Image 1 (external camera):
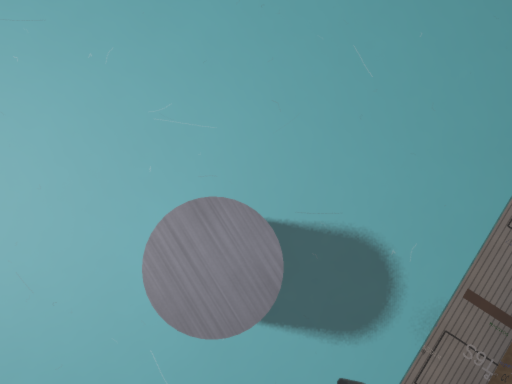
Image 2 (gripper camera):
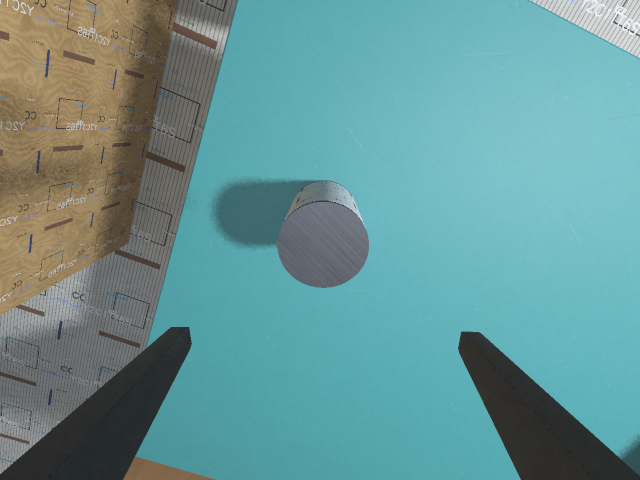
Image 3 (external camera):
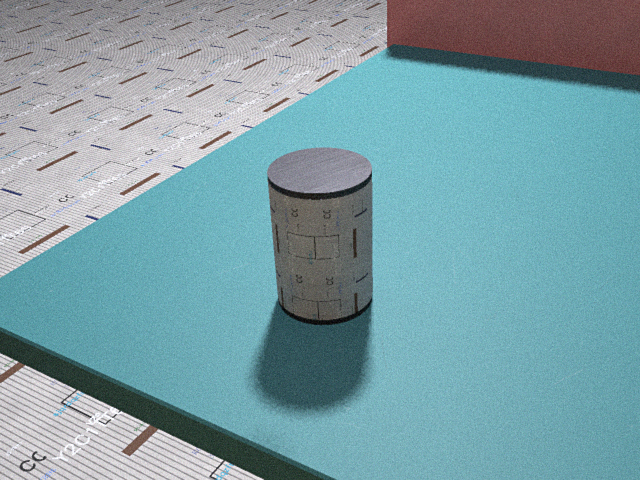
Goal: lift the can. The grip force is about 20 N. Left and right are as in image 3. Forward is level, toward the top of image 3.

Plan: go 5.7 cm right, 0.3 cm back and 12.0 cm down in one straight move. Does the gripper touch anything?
No.
